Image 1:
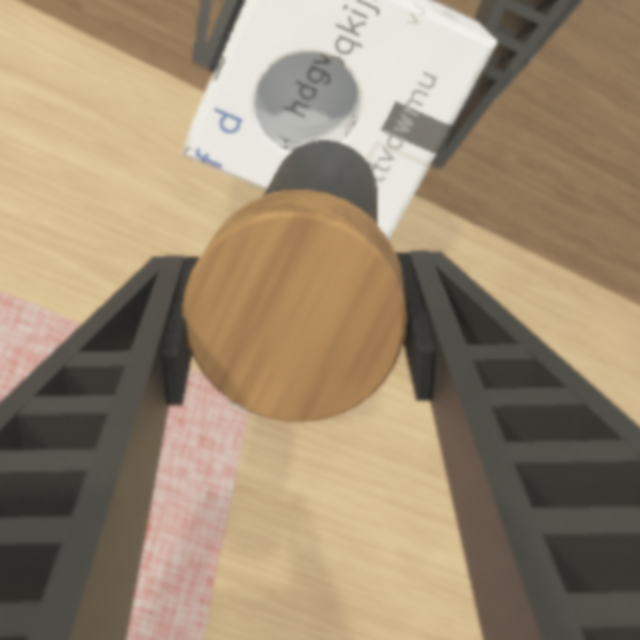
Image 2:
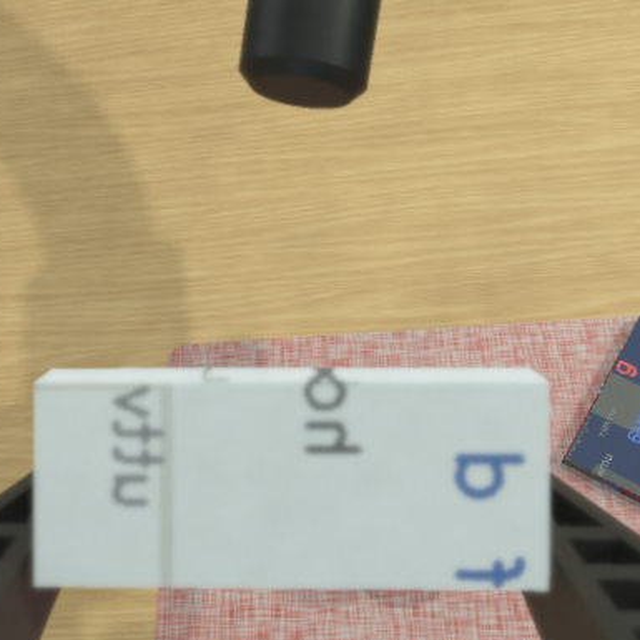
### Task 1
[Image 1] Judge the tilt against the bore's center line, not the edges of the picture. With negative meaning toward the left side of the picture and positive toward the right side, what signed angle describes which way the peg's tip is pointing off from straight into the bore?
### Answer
+5°
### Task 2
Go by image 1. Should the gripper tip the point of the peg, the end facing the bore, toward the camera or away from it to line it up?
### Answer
Toward the camera
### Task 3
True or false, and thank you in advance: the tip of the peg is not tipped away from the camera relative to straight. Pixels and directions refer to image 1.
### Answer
False
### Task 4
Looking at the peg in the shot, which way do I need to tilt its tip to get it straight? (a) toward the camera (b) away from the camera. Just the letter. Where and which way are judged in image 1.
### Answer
a
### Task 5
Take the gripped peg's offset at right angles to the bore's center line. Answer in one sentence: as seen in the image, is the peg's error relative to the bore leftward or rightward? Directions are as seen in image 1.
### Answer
Its error is rightward.
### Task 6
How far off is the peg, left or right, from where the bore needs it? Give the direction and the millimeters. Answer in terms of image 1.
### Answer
2 mm right
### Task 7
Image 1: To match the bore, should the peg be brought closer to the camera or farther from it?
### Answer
Closer
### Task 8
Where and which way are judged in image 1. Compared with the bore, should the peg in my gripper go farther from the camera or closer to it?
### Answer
It should go closer to the camera.
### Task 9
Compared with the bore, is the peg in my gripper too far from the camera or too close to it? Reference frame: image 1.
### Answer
It's too far from the camera.
